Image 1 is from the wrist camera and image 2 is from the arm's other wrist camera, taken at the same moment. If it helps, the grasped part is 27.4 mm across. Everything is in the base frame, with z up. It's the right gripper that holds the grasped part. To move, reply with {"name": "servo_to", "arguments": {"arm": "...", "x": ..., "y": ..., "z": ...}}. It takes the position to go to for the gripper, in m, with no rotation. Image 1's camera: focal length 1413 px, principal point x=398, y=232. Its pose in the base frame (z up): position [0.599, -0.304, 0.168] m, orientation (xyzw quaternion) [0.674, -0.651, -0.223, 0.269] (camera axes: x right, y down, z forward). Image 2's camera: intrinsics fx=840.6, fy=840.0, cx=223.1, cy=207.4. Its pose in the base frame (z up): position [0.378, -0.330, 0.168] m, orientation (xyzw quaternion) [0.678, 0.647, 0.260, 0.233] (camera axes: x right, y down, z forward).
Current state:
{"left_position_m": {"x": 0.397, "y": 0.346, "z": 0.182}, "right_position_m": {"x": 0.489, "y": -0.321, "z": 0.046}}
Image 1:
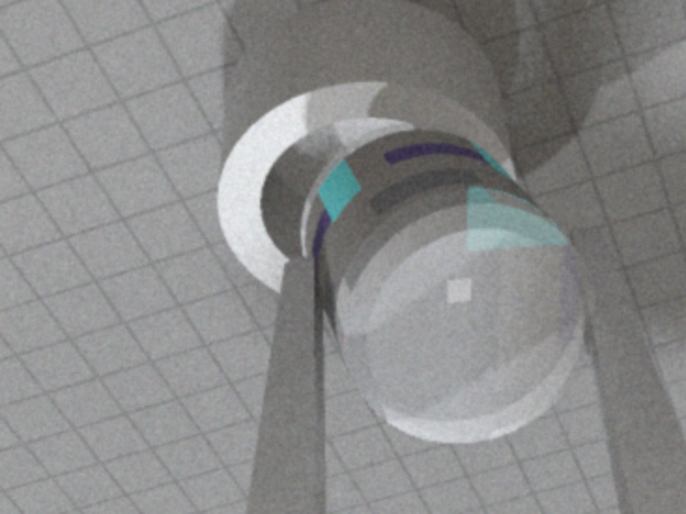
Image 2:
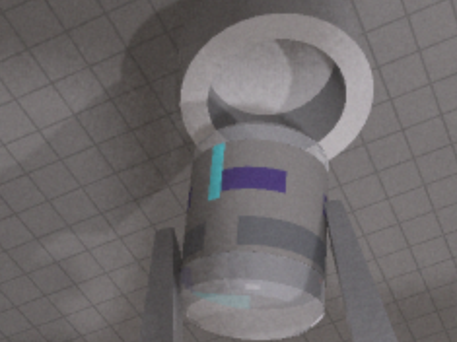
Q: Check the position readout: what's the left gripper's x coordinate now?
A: 0.397
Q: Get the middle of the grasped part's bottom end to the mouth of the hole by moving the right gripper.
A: {"name": "servo_to", "arguments": {"arm": "right", "x": 0.483, "y": -0.317, "z": 0.036}}
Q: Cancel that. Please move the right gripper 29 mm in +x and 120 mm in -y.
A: {"name": "servo_to", "arguments": {"arm": "right", "x": 0.518, "y": -0.441, "z": 0.046}}
